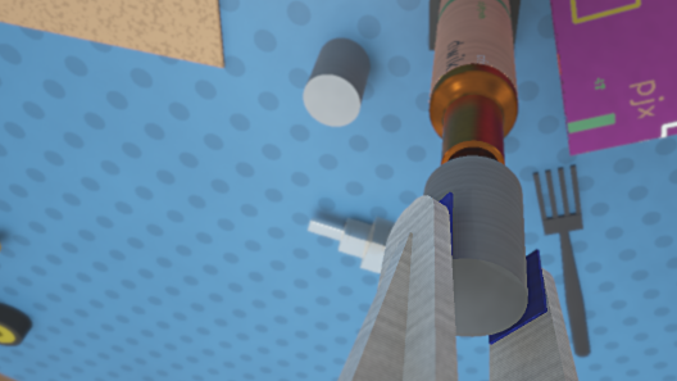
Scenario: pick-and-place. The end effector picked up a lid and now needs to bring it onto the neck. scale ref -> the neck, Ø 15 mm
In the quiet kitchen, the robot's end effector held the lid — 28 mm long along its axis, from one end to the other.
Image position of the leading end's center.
[472, 196]

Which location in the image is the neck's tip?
[472, 169]

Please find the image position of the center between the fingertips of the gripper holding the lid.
[471, 242]

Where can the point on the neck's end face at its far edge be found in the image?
[472, 194]

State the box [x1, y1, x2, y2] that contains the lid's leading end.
[424, 155, 522, 233]

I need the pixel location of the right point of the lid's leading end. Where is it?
[522, 197]

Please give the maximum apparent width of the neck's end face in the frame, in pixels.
65

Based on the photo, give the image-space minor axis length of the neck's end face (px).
53

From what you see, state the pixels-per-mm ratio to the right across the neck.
4.4

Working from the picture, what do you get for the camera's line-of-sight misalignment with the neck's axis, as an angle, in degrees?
37

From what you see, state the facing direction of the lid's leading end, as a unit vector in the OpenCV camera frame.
[0.10, -0.73, 0.68]

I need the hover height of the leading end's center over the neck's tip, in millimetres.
16.5

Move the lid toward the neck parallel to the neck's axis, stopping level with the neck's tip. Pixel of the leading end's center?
[473, 148]

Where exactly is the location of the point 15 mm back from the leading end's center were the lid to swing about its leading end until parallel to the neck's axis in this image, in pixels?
[472, 249]

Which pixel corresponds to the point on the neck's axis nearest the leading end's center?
[472, 217]

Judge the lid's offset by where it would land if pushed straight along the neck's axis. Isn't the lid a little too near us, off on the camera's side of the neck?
Yes

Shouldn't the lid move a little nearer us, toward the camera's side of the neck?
No

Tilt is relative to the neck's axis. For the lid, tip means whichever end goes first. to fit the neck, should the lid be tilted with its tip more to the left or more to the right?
left

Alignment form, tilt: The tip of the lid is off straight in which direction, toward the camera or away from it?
The tip is off straight by 2° away from the camera.

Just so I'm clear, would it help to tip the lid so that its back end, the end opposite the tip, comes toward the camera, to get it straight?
No

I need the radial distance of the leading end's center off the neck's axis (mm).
5.6
